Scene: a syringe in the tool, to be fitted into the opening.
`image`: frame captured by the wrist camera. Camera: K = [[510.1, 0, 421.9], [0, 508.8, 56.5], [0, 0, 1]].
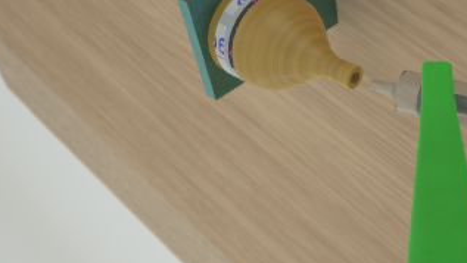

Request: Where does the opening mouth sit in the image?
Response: [355, 77]
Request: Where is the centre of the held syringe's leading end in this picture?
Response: [370, 84]
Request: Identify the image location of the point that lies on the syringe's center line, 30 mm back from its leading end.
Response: [457, 103]
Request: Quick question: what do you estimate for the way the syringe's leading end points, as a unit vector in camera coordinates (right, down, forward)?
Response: [-0.94, -0.19, 0.27]
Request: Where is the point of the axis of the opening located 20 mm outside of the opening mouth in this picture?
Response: [401, 99]
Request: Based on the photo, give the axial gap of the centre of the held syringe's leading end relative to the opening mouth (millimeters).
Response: 9.9 mm
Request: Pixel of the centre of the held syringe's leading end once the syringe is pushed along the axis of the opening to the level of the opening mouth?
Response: [348, 73]
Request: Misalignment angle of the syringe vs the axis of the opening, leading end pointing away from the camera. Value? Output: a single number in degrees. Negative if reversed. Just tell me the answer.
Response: -10
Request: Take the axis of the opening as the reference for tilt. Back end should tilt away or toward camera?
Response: toward
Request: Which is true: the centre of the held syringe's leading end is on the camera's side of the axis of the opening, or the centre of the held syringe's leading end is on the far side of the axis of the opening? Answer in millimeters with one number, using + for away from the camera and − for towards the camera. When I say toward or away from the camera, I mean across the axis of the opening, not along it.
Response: -5.3
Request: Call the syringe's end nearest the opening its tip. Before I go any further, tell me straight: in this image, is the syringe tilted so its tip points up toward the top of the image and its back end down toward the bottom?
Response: No
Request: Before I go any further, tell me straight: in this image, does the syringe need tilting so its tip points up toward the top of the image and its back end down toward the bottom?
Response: Yes
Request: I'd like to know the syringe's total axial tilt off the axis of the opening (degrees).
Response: 15°
